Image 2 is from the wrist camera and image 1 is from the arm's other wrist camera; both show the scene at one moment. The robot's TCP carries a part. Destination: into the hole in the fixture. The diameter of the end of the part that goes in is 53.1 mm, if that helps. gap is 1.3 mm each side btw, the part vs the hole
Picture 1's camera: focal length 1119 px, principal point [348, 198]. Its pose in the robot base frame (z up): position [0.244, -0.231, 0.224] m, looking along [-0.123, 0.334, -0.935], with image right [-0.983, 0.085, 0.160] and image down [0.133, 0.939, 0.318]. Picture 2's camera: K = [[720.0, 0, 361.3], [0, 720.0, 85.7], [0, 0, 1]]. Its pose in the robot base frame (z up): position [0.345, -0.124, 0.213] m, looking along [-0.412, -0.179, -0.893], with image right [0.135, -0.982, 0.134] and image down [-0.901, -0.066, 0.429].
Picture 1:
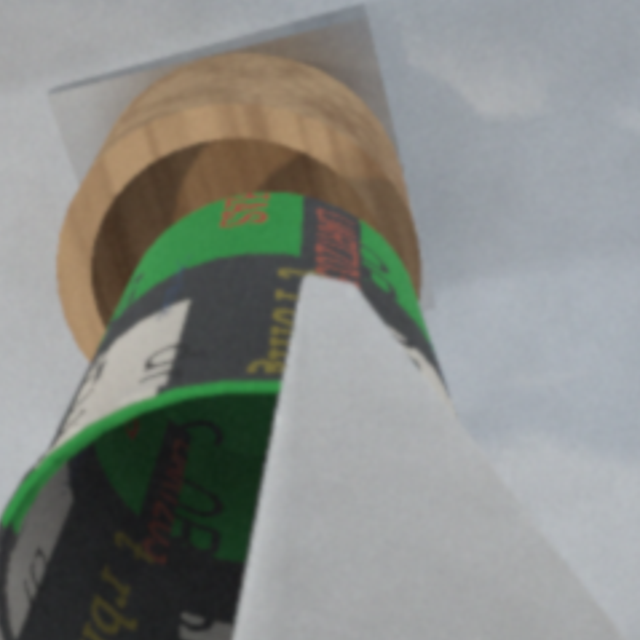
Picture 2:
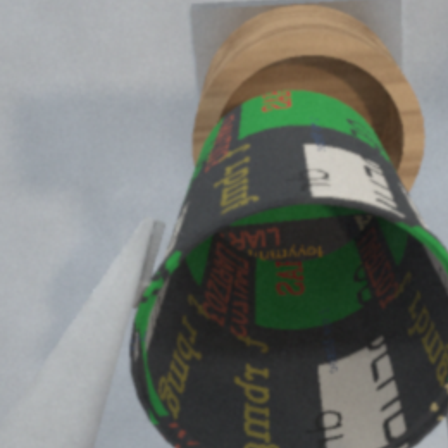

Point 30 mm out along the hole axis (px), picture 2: [318, 191]
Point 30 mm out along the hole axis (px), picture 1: [230, 357]
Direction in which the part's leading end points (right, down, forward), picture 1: [-0.04, -0.35, 0.94]
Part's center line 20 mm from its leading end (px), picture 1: [268, 387]
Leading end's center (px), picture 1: [272, 331]

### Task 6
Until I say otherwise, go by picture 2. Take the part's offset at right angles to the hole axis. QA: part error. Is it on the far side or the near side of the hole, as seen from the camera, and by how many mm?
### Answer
Far side, 5 mm

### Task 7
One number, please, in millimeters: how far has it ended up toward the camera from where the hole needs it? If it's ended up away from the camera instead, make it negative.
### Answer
-5 mm
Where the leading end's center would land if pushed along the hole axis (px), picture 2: [290, 163]
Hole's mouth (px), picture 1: [240, 279]
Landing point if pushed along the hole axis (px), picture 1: [273, 302]
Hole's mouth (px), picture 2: [310, 146]
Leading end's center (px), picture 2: [292, 180]
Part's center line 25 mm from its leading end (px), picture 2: [296, 224]
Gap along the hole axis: 12 mm
